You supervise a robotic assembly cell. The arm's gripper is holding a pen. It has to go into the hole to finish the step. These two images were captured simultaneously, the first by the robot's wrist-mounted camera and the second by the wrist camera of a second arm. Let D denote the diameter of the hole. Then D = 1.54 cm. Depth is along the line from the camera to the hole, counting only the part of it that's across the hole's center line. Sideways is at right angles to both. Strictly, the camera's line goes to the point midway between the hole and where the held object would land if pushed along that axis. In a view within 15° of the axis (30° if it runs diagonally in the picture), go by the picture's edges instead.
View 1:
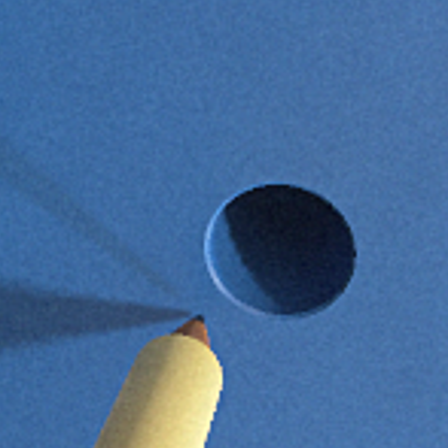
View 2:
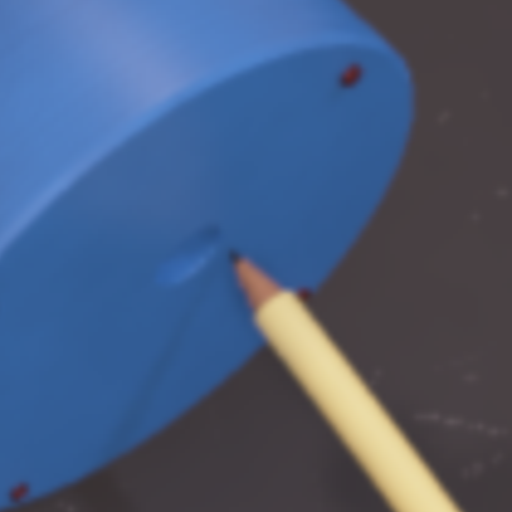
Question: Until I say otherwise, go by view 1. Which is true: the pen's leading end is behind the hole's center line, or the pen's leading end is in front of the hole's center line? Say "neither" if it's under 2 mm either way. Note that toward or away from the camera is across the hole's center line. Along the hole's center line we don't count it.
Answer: Behind

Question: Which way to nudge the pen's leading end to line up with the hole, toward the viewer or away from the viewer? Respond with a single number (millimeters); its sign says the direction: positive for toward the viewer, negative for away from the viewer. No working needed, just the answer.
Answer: 10.0

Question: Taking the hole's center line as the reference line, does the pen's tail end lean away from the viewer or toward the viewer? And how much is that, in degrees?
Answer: Toward, 4.7°

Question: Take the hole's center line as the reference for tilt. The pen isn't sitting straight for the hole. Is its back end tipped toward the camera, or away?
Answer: Toward
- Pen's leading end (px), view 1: [199, 318]
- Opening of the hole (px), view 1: [279, 252]
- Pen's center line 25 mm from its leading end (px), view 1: [160, 419]
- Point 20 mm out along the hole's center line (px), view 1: [255, 338]
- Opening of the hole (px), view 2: [188, 256]
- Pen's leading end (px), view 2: [229, 250]
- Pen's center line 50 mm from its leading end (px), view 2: [378, 446]
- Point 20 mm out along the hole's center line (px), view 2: [254, 329]
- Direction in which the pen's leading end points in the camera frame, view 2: [-0.53, -0.79, 0.31]
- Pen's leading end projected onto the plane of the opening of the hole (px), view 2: [226, 246]
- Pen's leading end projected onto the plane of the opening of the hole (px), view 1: [201, 313]

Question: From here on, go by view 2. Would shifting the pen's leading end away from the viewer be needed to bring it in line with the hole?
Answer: No

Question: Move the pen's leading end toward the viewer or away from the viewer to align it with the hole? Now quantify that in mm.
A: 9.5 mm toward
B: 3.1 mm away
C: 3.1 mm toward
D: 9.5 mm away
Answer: A

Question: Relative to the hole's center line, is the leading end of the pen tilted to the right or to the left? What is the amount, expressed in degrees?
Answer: Right, 4.3°
